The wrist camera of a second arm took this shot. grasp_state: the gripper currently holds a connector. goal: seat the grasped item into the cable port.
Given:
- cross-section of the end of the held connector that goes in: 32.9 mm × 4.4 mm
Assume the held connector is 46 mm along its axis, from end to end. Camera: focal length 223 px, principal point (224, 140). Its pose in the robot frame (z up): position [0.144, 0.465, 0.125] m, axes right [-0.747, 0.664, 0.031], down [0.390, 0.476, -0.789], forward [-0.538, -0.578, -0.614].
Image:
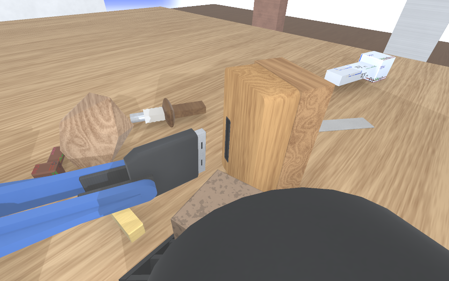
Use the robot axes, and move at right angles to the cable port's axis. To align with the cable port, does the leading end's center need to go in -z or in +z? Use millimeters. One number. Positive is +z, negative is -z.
1.1
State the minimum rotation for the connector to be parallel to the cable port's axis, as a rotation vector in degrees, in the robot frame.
[0, 0, -11]
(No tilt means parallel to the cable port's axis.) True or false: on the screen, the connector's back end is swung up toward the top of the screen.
False
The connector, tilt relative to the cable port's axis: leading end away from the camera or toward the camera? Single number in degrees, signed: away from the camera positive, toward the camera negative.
9
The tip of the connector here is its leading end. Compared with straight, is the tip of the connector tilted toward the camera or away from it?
The tip is tilted 9° away from the camera.
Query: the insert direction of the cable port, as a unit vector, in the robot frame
[-0.95, 0.30, 0.00]
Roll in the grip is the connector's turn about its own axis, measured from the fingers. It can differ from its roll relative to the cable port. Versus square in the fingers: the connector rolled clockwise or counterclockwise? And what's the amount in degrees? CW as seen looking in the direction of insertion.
clockwise, 3°
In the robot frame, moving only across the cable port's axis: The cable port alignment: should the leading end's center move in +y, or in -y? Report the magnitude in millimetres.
-y, 2.3 mm
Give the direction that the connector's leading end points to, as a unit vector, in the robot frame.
[-0.99, 0.11, -0.01]
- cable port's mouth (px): (227, 140)
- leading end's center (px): (204, 150)
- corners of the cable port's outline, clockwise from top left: (226, 117), (229, 121), (227, 161), (225, 157)
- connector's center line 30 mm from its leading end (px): (158, 169)
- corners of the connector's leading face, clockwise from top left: (202, 127), (206, 131), (205, 170), (202, 166)
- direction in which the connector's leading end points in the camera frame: [0.81, -0.33, 0.48]
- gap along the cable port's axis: 17.2 mm
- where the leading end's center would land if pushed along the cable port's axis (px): (228, 144)
